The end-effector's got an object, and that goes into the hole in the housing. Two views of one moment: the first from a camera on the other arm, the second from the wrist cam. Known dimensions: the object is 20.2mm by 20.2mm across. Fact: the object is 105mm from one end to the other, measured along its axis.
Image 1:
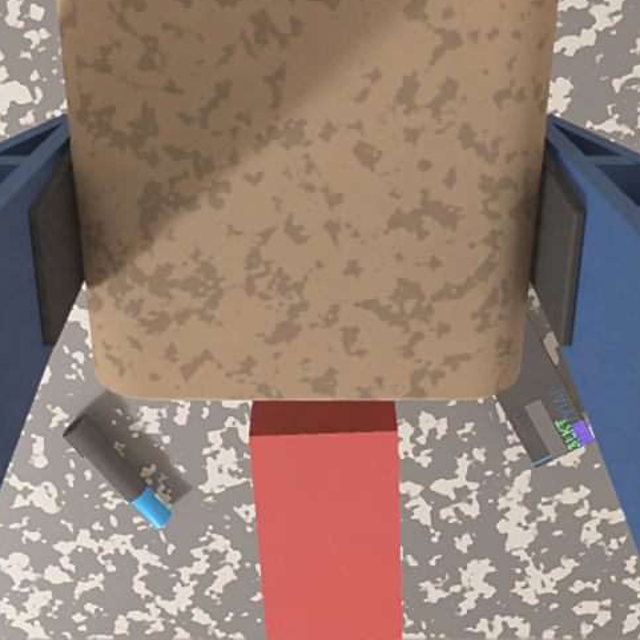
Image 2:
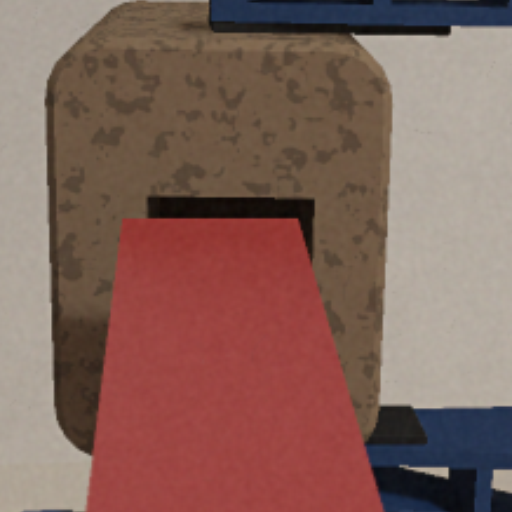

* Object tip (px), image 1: (322, 389)
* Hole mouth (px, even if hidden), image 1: (324, 316)
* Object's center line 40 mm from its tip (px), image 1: (334, 600)
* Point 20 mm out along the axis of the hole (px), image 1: (323, 434)
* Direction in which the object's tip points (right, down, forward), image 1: [-0.05, -0.93, -0.37]
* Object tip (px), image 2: (210, 303)
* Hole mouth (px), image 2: (229, 280)
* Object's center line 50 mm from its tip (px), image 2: (220, 449)
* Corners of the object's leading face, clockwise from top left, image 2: (122, 217), (297, 217), (294, 385), (126, 386)
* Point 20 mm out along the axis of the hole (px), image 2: (230, 316)
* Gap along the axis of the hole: 14 mm
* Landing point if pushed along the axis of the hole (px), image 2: (211, 279)
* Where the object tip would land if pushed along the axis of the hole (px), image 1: (323, 307)

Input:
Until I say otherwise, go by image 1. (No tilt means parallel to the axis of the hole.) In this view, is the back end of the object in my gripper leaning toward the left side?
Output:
No

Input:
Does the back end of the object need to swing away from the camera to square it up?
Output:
Yes

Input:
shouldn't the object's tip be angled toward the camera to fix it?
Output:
yes

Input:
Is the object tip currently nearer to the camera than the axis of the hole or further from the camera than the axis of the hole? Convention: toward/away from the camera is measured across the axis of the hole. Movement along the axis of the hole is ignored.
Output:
Further

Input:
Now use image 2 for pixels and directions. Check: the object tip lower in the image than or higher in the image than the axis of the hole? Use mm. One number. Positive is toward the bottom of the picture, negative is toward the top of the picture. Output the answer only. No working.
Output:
0

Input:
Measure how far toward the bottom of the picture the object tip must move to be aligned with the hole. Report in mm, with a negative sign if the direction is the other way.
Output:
0

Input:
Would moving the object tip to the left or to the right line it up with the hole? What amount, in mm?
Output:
Right, 2 mm

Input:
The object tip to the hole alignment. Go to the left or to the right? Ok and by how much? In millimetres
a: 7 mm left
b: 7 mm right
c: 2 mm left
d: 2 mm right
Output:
d
